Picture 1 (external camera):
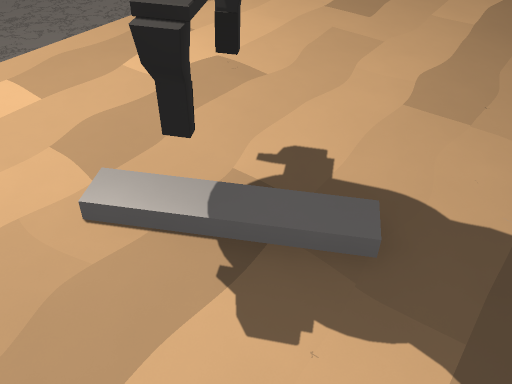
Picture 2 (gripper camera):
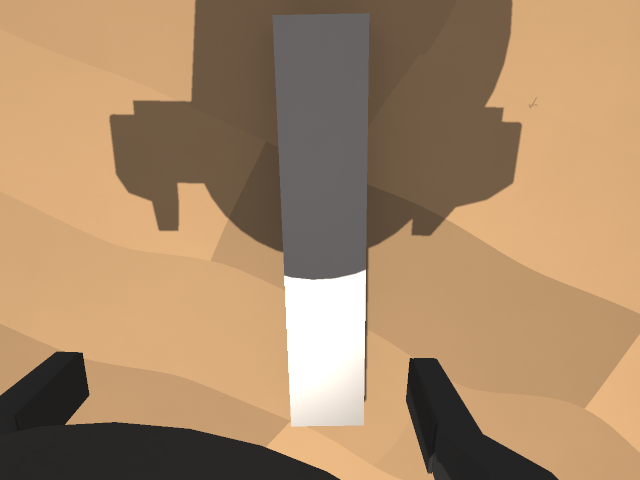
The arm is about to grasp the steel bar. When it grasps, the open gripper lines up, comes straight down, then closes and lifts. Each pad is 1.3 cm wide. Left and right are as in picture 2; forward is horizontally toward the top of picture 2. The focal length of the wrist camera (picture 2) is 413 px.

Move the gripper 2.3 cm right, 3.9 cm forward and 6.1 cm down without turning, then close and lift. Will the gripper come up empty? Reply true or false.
false

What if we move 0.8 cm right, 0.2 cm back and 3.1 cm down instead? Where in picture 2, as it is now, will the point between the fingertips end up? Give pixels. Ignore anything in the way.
[287, 326]

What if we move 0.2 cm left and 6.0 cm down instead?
[268, 286]

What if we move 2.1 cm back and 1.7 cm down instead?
[259, 402]

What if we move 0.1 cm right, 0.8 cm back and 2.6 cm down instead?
[264, 349]

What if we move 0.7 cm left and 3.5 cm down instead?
[244, 315]

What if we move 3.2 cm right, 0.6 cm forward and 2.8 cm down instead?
[360, 307]
